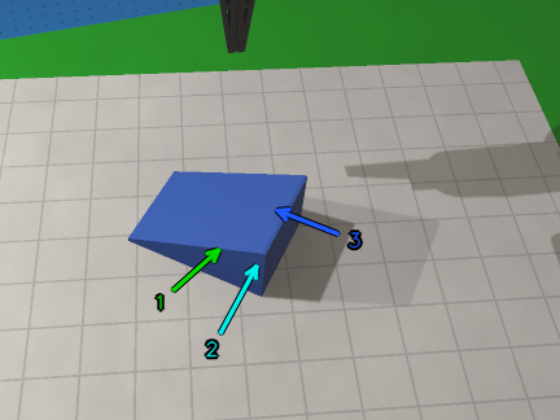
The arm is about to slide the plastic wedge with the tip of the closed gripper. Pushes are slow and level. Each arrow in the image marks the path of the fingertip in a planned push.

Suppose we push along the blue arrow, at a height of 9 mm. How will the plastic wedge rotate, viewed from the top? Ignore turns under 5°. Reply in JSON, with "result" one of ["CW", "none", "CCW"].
{"result": "CCW"}
